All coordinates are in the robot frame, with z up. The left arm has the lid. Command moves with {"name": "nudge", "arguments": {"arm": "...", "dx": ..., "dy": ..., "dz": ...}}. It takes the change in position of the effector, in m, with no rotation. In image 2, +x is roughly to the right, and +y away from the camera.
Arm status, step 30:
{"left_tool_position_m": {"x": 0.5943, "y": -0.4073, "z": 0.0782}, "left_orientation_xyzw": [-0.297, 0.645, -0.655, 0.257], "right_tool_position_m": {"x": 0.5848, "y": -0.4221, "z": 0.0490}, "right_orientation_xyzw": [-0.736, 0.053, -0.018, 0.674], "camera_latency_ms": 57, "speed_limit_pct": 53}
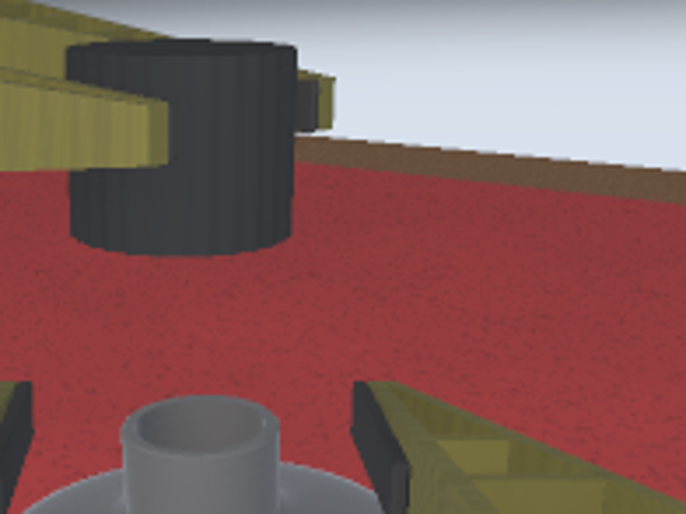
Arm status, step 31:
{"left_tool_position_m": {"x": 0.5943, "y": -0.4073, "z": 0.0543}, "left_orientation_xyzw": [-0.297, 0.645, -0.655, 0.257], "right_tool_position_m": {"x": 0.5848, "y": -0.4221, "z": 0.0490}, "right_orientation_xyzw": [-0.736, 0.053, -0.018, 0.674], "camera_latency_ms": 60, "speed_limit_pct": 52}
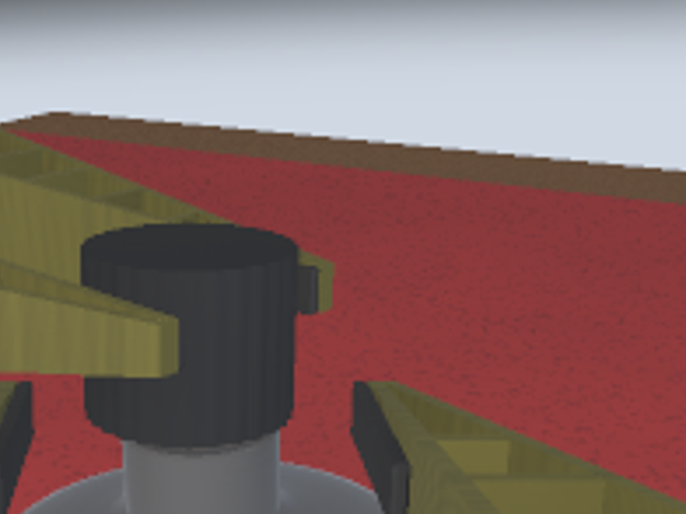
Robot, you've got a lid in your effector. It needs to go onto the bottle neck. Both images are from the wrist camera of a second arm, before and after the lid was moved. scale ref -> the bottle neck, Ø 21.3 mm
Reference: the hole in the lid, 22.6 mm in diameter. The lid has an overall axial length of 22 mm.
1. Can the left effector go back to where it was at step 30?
{"name": "nudge", "arguments": {"arm": "left", "dx": 0.0000, "dy": 0.0000, "dz": 0.0239}}

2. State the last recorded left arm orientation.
[-0.297, 0.645, -0.655, 0.257]

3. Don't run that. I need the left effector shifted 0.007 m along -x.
{"name": "nudge", "arguments": {"arm": "left", "dx": -0.0070, "dy": 0.0000, "dz": 0.0000}}

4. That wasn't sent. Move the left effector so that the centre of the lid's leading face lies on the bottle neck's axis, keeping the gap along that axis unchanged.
{"name": "nudge", "arguments": {"arm": "left", "dx": 0.0016, "dy": 0.0013, "dz": 0.0000}}
